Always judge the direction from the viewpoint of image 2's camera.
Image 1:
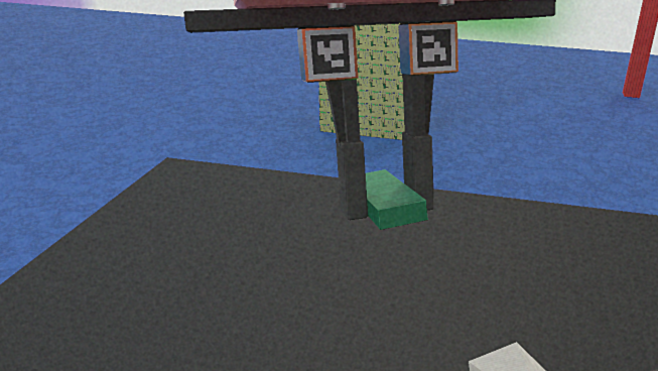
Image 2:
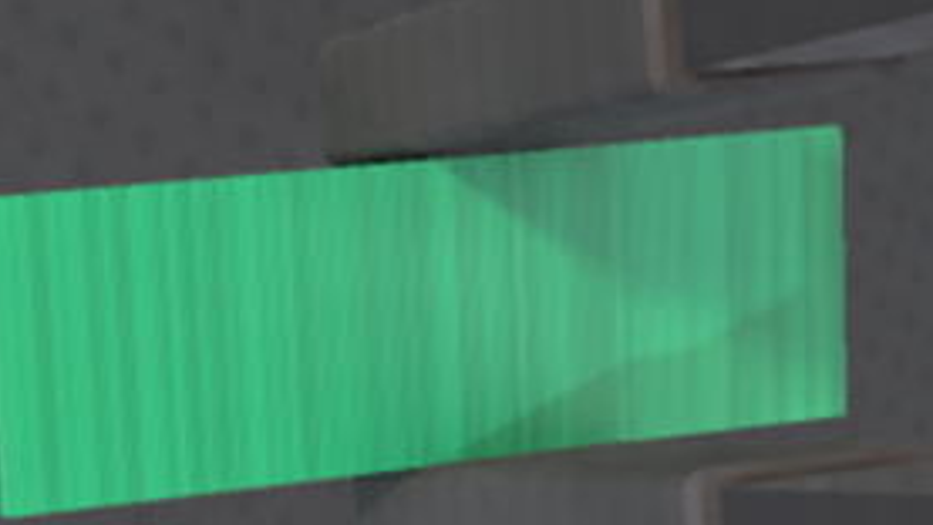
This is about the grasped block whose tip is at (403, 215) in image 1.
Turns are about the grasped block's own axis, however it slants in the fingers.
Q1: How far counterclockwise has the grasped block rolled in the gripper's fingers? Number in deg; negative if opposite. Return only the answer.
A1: -4
